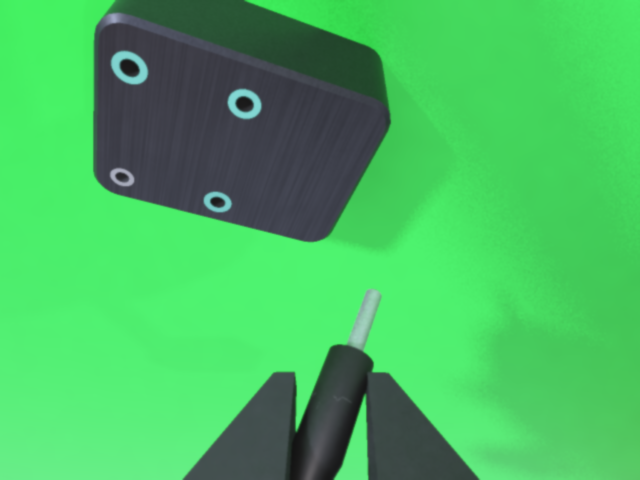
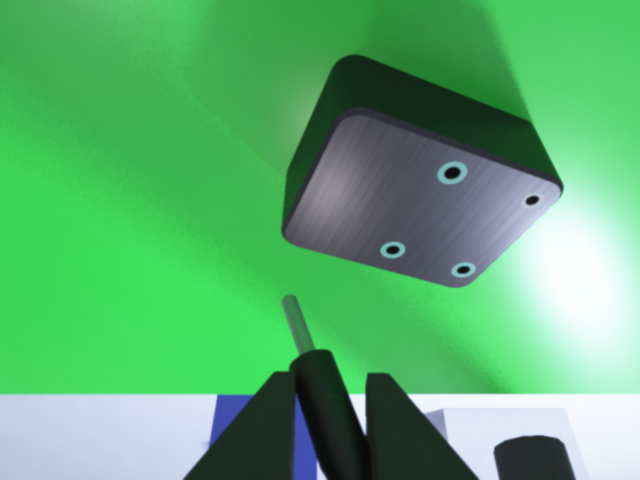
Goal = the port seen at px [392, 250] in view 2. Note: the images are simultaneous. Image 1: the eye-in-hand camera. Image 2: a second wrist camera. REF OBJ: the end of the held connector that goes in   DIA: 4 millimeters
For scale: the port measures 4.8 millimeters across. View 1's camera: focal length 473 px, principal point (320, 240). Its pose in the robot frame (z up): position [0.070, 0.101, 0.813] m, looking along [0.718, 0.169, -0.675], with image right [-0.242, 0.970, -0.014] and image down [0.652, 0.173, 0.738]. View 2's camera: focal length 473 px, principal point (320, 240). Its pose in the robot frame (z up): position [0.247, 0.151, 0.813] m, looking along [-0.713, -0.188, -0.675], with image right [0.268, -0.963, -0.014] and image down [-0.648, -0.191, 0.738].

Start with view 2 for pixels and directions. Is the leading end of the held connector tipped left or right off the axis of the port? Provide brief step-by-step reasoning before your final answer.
Leading end at (287, 298)
30 mm back along its center line: (329, 414)
If it were straight, that would be at (278, 422)
The difference has a component of 50.3 px right
At about 5.02 px/mm, that's 50.3 / 5.02 = 10.0 mm
Its back end leans asin(10.0 / 30) = 19° that way, so its leading end points left
So: Left
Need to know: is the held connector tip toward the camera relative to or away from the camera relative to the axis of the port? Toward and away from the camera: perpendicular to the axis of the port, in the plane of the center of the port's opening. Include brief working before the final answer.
View 2: leading end at (287, 298), port at (392, 250)
View 1: leading end at (374, 292), port at (244, 104)
Let g be the gap along the axis, d the offset away from view 2's camera, and s the offset to the right in view 2
s ≈ -29.8 mm
In view 2 it looks 8.6 mm out along the axis: 0.76 g + 0.65 d + 0.08 s = 8.6
In view 1 it looks 33.6 mm out along the axis: 0.54 g - 0.77 d + 0.33 s = 33.6
Solving: g = 39.2 mm, d = -28.9 mm
So: Toward
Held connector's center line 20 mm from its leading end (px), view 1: (348, 366)
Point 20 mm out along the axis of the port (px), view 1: (233, 153)
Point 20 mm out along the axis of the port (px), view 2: (398, 298)
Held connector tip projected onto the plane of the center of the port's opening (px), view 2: (295, 189)
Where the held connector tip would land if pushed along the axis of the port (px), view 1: (366, 183)
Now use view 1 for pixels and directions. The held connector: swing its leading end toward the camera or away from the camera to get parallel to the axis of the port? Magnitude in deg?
Away, 2°
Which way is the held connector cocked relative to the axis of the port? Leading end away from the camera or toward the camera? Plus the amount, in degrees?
Toward, 2°
